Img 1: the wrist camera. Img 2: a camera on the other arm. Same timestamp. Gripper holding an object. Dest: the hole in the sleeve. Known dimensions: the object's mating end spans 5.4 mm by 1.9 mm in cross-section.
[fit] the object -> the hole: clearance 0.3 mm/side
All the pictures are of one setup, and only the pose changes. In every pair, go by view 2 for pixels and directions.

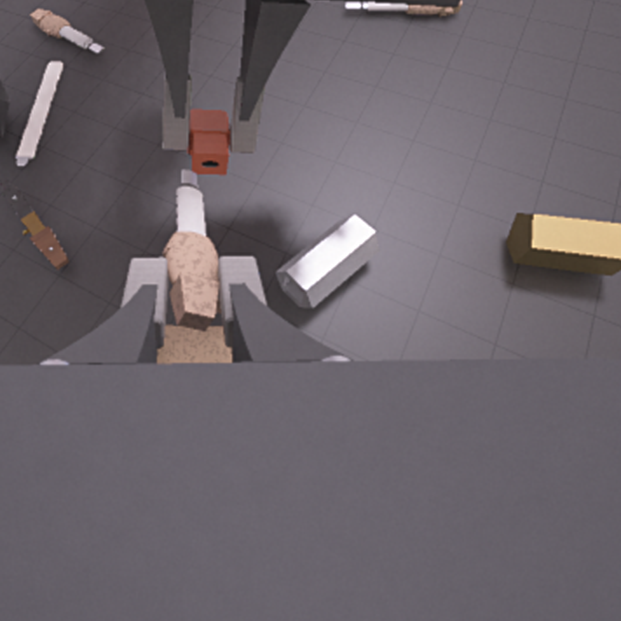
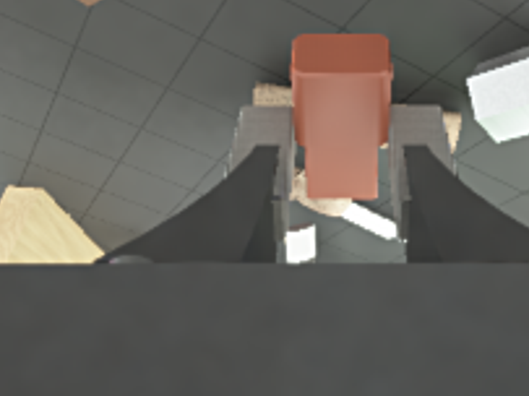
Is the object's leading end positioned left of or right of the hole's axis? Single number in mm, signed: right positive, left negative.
-7.7
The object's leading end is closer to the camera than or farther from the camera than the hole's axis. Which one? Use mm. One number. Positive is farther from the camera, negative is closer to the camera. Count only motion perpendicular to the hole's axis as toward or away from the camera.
-2.3
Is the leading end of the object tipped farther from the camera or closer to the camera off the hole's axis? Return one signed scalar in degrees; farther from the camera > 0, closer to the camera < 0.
4
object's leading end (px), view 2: (299, 227)
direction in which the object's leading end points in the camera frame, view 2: [-0.01, -0.84, -0.55]

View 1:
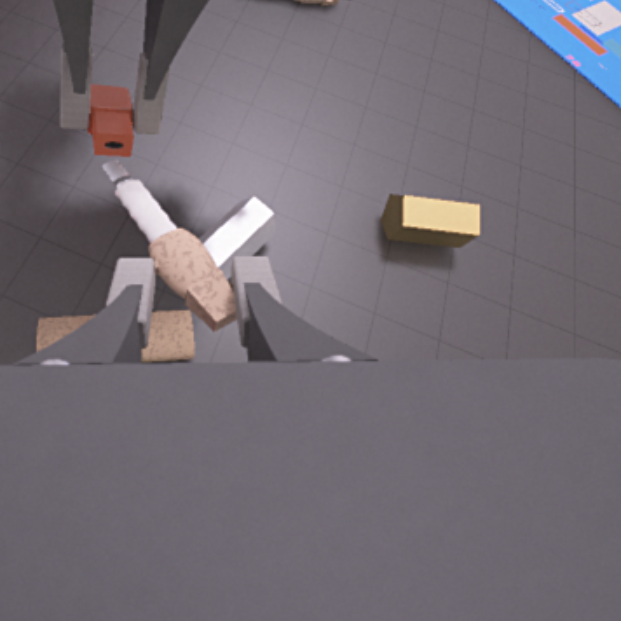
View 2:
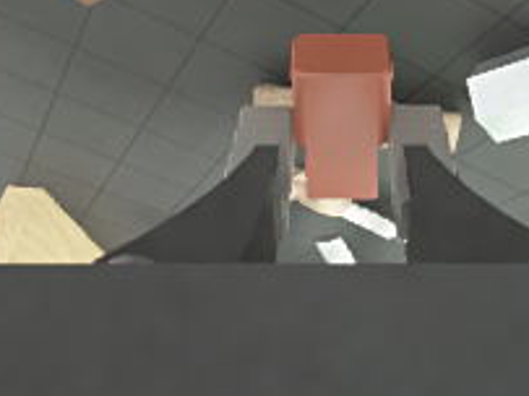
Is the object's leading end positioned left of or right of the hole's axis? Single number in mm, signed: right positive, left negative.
-2.7
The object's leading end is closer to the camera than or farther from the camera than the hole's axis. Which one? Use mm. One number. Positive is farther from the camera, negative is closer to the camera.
-2.2
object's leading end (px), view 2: (327, 238)
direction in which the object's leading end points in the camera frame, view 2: [-0.36, -0.75, -0.55]

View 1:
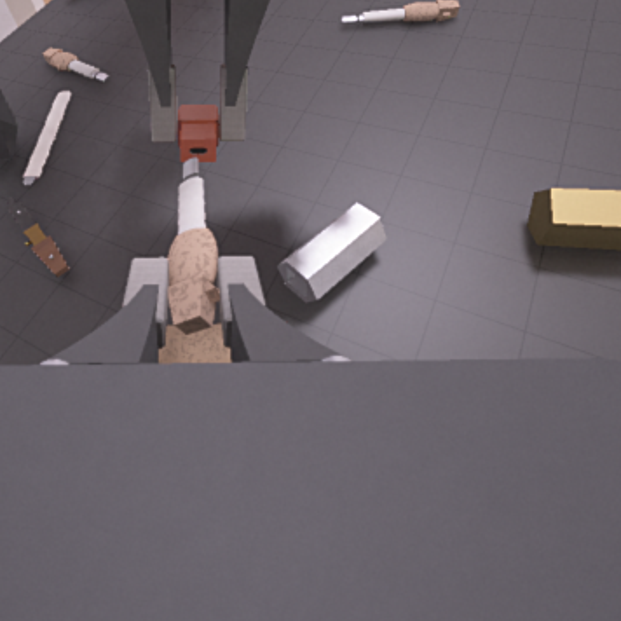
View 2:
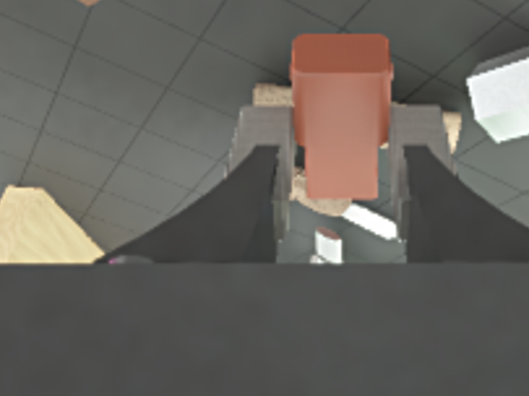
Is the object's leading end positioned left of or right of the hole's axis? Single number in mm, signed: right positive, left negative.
-2.5
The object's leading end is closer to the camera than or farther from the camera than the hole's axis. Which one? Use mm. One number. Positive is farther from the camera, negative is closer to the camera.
-1.9
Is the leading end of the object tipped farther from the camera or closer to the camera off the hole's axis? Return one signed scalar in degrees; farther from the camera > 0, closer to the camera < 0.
-9
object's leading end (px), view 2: (327, 233)
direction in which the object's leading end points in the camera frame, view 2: [-0.02, -0.70, -0.72]

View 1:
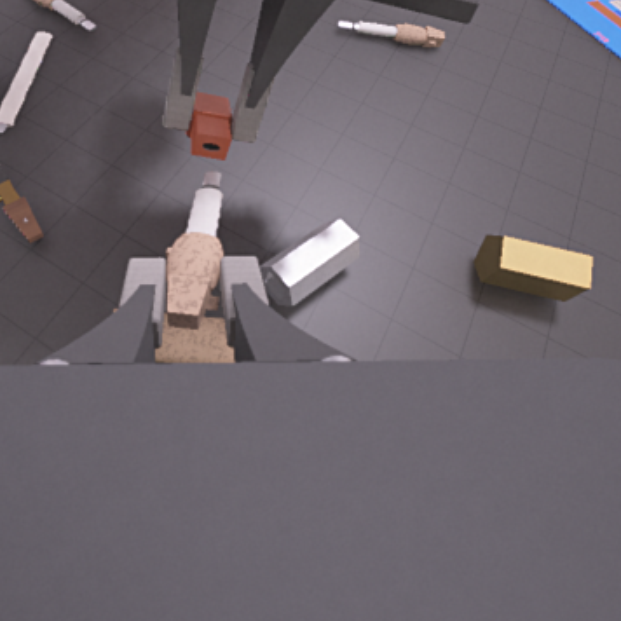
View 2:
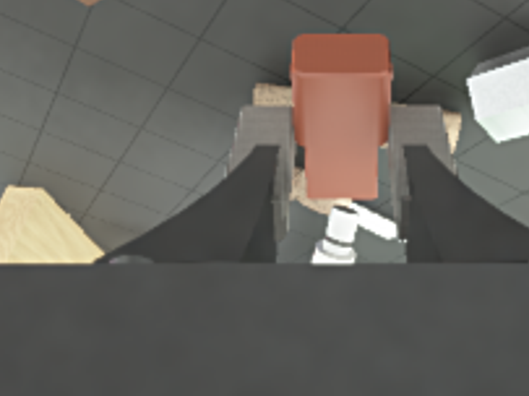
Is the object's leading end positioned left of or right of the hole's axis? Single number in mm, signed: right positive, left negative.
0.9
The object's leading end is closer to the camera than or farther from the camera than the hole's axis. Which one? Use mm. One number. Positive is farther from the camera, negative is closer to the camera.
3.2
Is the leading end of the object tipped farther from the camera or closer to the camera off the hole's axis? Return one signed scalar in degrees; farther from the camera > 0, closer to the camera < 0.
0
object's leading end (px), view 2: (346, 209)
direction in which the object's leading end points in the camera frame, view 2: [0.17, -0.79, -0.59]

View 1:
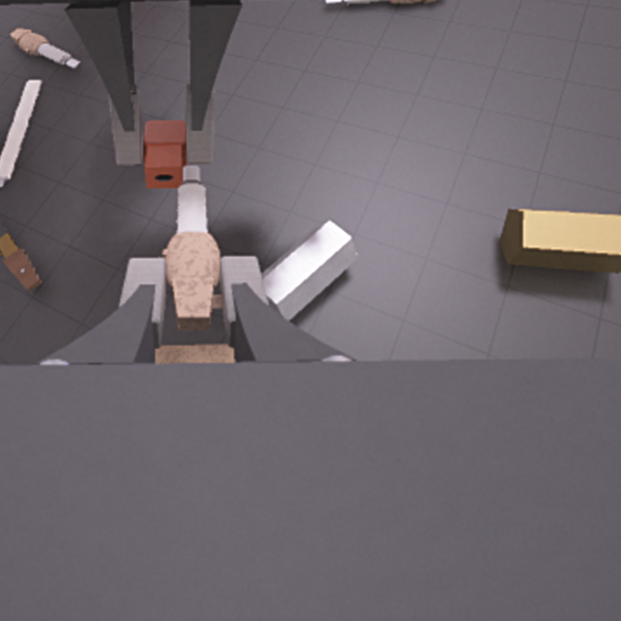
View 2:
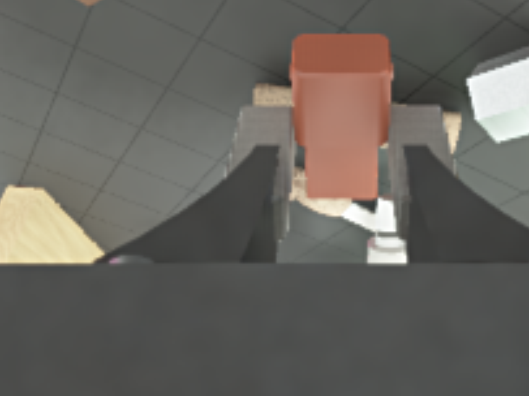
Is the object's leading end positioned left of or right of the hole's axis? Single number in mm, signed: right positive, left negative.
9.1
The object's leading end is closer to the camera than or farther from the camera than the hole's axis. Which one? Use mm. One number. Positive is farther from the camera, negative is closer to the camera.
-3.4
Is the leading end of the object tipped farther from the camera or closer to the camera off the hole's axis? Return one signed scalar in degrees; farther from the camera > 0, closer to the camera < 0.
0
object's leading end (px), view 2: (393, 197)
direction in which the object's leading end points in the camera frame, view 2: [0.00, -0.80, -0.59]

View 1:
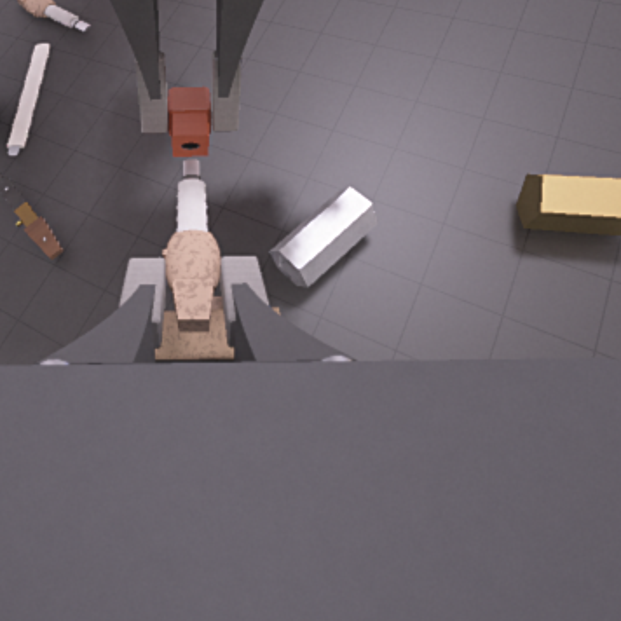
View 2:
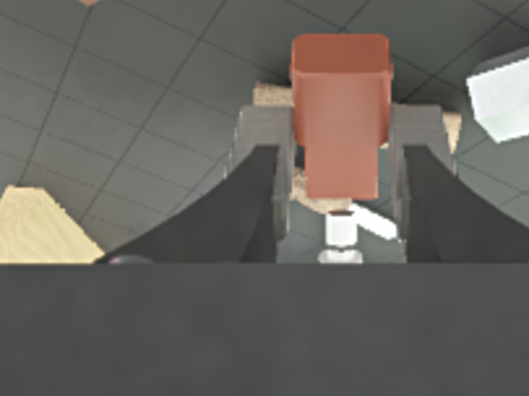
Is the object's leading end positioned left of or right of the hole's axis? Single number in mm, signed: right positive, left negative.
0.0
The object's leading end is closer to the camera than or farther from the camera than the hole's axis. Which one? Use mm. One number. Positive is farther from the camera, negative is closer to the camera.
0.0
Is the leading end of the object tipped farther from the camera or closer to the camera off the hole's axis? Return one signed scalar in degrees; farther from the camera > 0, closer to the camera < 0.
2
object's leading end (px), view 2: (341, 213)
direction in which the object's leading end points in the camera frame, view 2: [0.01, -0.82, -0.57]
